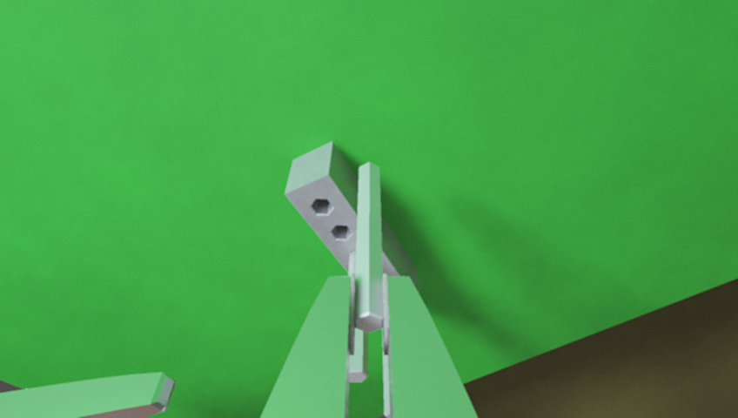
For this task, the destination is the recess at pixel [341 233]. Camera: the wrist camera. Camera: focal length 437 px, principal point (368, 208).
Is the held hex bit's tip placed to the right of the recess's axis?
yes
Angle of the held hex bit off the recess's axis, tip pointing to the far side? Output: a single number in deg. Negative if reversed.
0
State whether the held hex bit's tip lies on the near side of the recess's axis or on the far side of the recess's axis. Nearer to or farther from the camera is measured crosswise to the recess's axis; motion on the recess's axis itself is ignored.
near side
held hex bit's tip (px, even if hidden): (369, 171)
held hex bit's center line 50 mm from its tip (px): (369, 270)
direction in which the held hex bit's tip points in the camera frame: [0.00, -0.63, 0.78]
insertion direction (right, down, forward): [0.00, -0.63, 0.78]
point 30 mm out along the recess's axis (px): (337, 287)
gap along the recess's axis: 2.6 mm
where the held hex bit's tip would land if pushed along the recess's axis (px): (369, 167)
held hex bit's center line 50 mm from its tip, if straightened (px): (369, 270)
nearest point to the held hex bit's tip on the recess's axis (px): (341, 237)
